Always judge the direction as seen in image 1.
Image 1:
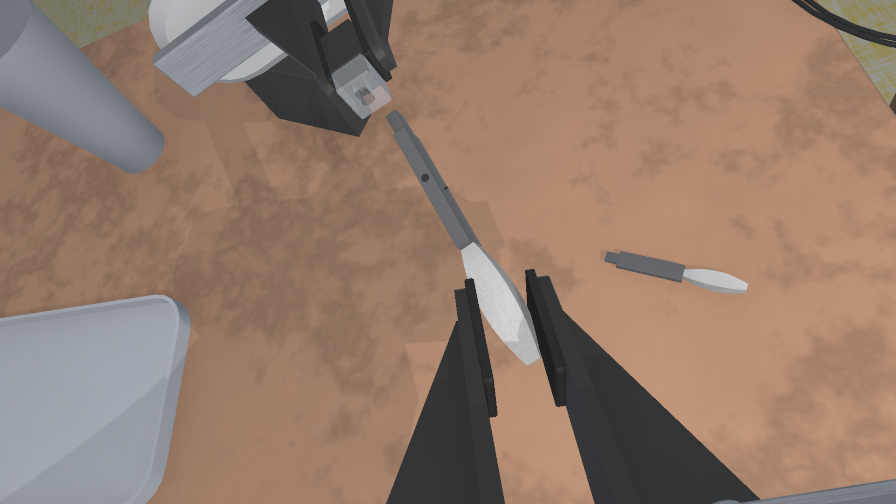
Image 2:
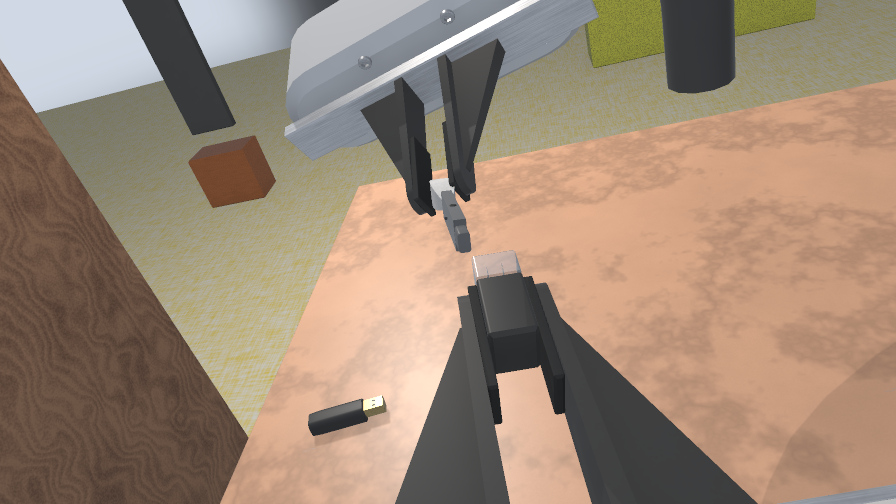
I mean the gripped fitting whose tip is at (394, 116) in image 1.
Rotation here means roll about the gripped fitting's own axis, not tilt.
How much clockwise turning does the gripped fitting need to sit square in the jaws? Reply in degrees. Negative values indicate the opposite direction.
22
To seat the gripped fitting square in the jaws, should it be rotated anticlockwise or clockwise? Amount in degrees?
22 degrees clockwise
